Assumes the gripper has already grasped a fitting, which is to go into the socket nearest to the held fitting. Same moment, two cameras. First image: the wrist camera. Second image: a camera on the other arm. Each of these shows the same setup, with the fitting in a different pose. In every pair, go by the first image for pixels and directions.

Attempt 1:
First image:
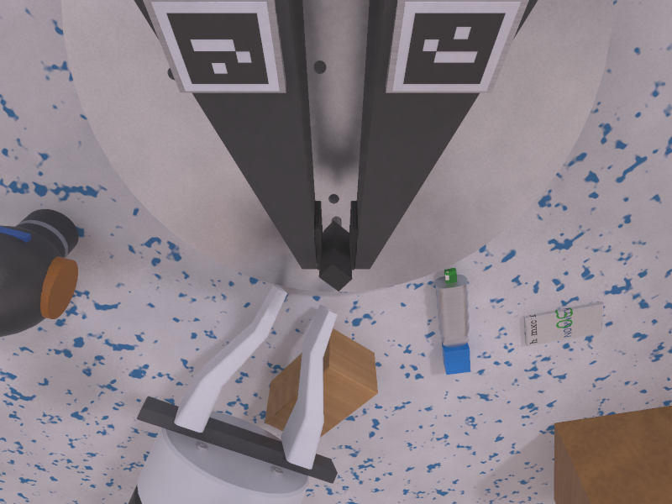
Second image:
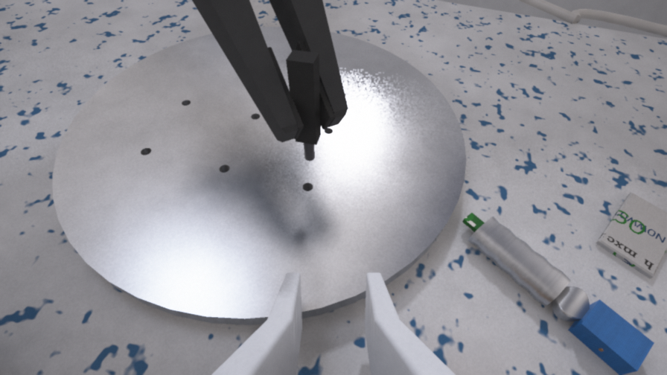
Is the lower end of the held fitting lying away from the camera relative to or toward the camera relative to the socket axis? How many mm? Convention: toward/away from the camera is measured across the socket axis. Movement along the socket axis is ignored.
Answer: Away, 0.2 mm
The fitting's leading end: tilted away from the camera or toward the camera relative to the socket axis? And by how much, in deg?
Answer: Away, 4°
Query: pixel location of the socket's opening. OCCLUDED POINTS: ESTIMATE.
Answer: (333, 198)
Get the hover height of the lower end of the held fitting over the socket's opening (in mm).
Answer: 17.6 mm

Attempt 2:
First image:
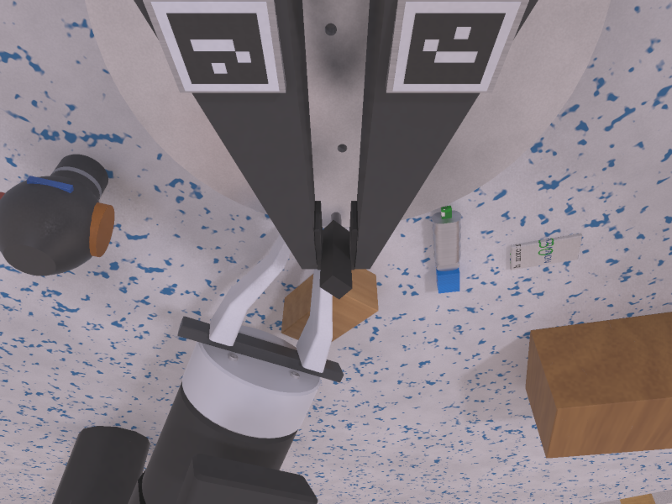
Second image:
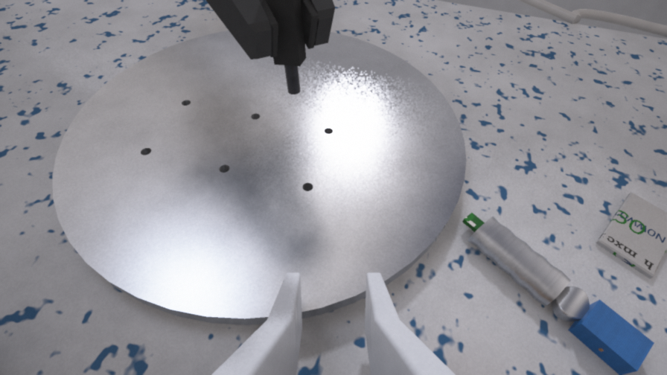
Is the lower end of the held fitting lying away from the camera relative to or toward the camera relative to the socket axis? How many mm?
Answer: Toward, 2.0 mm
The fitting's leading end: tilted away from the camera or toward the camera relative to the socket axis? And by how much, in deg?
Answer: Away, 10°
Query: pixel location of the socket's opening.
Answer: (342, 148)
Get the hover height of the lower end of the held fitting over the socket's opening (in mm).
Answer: 46.8 mm
